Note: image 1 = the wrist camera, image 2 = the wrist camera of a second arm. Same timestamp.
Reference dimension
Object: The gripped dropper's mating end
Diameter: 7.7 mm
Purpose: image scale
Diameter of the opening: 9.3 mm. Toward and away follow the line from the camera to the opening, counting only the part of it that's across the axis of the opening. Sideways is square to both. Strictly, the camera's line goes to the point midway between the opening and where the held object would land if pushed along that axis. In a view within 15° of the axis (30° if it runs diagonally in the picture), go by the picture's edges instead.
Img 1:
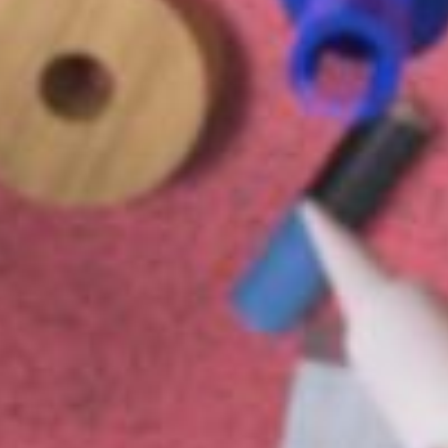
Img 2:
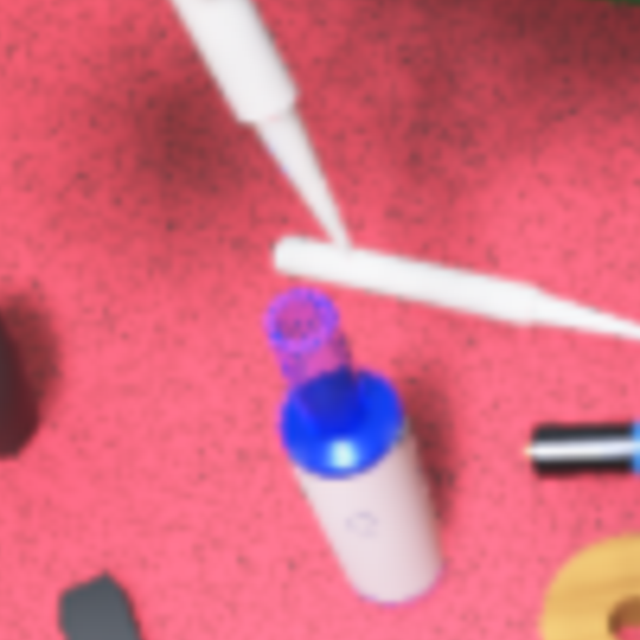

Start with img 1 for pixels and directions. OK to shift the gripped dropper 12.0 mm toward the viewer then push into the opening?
Not yet. Tilt the gripped dropper's back end 18 degrees to the left and 8 degrees away from the viewer, pivoting on its tip. Then make that move, and push it straight in.
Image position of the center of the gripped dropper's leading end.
(308, 207)
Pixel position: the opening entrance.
(345, 68)
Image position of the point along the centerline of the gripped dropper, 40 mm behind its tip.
(413, 348)
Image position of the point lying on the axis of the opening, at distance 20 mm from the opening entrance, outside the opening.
(328, 126)
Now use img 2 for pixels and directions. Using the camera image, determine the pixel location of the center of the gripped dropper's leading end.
(351, 258)
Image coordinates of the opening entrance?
(299, 318)
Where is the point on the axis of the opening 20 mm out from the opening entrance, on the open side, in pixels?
(277, 261)
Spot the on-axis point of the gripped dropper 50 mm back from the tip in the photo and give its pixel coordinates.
(234, 40)
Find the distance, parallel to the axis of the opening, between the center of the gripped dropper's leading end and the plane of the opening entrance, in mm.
12.9 mm
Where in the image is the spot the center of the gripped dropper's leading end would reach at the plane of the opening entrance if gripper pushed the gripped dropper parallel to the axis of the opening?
(362, 295)
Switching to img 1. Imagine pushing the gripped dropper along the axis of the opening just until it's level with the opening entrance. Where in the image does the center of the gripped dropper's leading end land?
(320, 165)
